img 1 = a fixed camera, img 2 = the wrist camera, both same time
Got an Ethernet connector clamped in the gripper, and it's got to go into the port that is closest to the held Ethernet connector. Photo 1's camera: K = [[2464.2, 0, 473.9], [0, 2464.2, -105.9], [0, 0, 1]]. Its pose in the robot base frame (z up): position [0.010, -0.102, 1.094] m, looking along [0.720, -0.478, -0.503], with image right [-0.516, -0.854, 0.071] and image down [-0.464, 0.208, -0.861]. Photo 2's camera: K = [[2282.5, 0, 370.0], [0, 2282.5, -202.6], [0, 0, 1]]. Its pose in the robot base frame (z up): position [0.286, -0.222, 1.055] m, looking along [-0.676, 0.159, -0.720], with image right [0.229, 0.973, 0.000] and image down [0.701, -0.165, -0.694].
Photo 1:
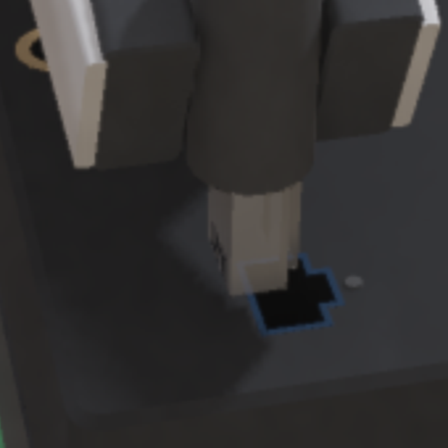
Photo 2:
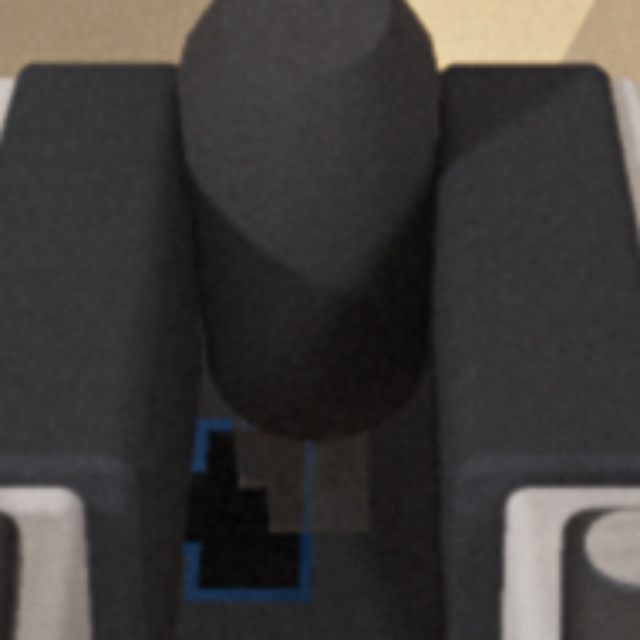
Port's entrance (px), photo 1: (284, 293)
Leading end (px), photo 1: (246, 262)
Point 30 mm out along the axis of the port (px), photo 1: (292, 86)
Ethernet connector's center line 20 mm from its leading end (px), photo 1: (250, 122)
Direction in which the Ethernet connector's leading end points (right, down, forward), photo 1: [-0.07, 0.86, 0.50]
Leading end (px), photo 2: (320, 454)
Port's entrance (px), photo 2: (252, 507)
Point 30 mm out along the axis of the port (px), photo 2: (234, 278)
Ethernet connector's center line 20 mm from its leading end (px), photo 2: (315, 299)
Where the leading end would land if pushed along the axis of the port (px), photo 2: (322, 497)
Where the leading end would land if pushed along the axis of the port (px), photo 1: (245, 304)
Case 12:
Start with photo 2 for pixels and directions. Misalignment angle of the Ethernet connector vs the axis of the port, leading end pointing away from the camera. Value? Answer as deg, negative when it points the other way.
0
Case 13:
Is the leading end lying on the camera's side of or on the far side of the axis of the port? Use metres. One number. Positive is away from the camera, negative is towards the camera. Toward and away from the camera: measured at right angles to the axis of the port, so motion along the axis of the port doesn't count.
+0.0004
